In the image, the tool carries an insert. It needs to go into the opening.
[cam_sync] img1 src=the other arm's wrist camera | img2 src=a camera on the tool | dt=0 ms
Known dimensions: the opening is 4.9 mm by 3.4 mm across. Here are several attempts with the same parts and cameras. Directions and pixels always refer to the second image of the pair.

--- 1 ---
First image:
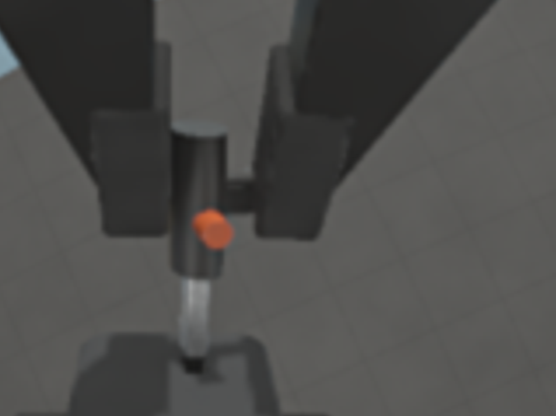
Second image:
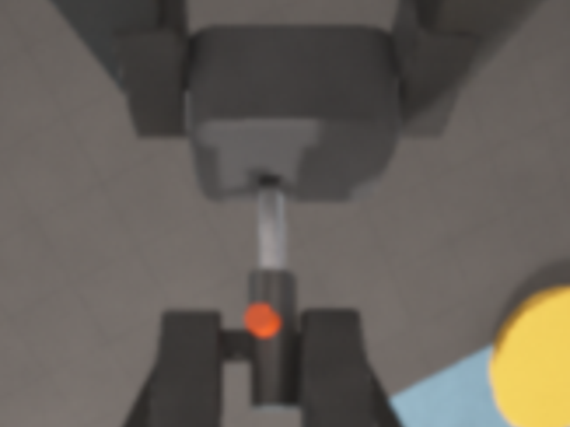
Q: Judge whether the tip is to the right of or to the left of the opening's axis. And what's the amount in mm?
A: 0.0 mm

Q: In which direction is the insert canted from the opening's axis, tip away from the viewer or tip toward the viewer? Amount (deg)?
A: Away, 1°

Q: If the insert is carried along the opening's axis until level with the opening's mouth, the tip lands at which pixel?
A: (271, 185)

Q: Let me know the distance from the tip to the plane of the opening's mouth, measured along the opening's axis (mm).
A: 1.5 mm

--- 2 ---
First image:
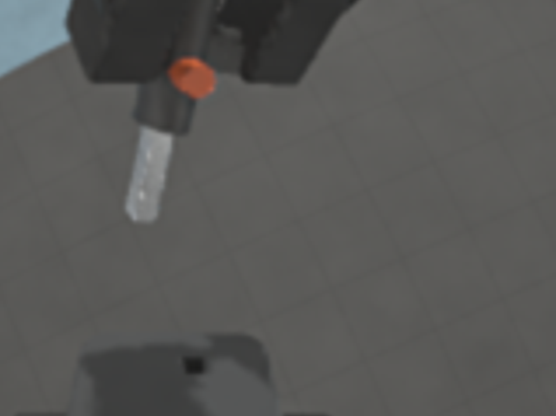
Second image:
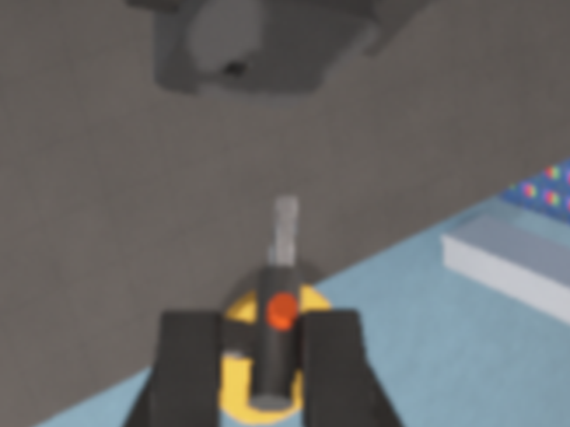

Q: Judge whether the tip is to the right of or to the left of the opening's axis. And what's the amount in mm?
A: Right, 7.0 mm

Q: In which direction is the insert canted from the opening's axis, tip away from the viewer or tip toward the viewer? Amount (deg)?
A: Away, 9°

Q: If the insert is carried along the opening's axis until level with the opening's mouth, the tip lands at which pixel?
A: (275, 77)

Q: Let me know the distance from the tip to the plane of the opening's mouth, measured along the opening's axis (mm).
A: 23.6 mm
